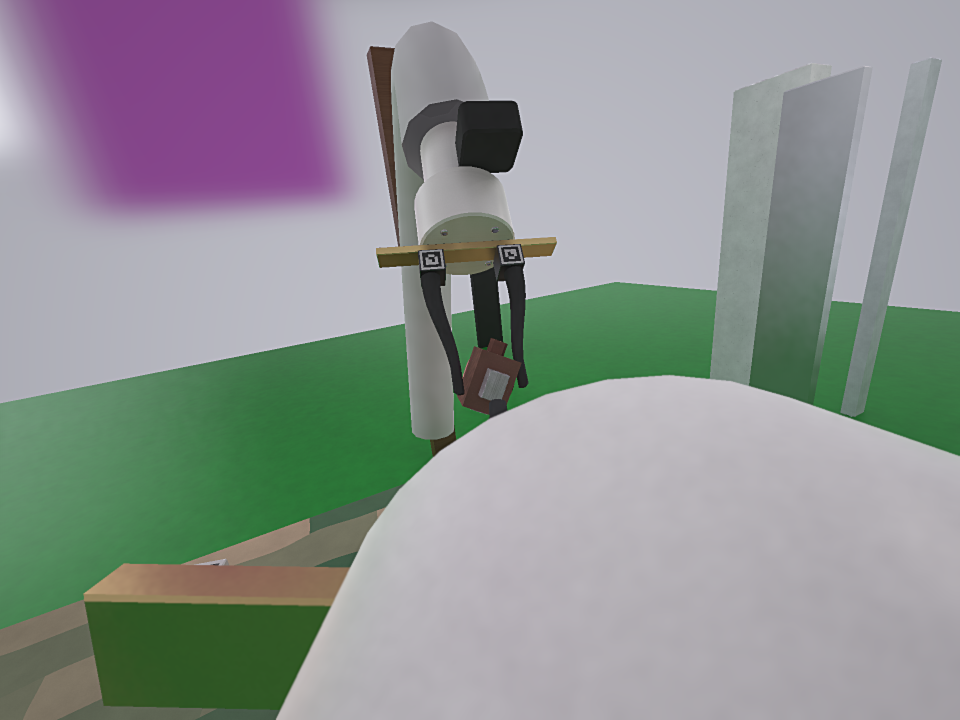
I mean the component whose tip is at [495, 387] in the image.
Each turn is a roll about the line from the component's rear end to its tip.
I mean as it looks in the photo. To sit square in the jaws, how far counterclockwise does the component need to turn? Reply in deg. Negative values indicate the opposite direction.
24.9
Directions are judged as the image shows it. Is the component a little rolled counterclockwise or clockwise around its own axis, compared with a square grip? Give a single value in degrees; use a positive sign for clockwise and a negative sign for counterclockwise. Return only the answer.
24.9
